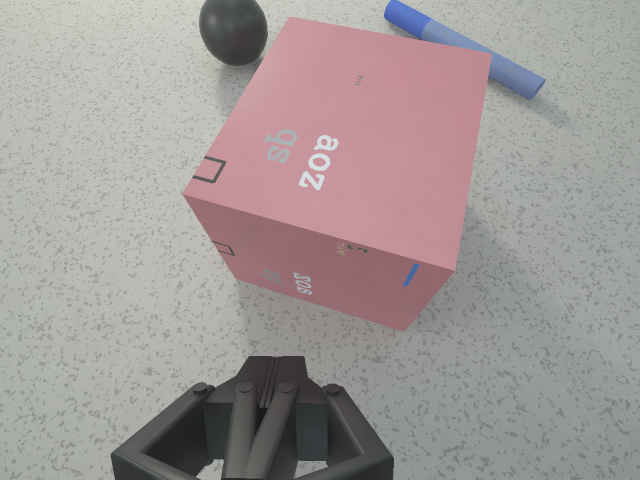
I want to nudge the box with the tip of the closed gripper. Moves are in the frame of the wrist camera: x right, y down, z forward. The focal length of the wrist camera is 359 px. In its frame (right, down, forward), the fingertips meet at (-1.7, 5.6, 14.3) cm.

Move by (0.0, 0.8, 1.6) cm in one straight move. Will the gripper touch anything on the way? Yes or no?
No

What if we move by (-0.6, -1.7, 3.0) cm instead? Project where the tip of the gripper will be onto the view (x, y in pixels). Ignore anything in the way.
(272, 321)

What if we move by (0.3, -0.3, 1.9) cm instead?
(289, 358)

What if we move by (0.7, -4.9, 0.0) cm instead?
(294, 258)

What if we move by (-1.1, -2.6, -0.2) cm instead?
(247, 317)

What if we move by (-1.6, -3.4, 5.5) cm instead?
(260, 279)
